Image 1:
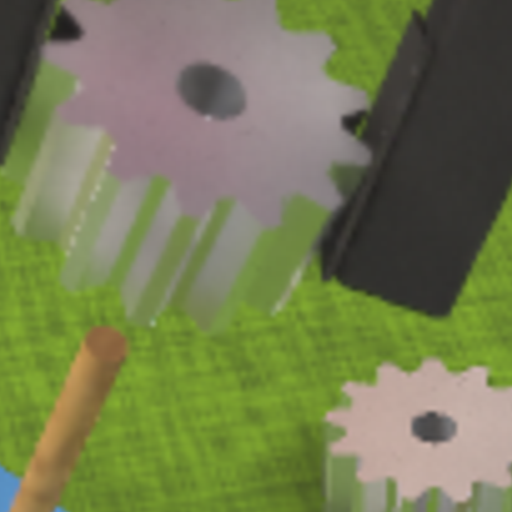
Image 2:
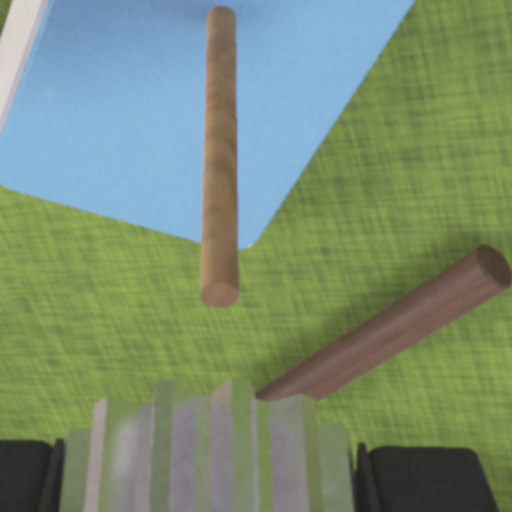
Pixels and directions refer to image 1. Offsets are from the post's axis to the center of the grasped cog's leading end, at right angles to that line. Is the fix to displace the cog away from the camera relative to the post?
Yes
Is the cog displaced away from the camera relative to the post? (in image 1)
No
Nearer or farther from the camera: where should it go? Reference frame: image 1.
farther
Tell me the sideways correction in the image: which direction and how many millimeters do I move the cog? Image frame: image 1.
Right, 1.0 mm
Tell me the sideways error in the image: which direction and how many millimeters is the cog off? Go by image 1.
Left, 1.0 mm
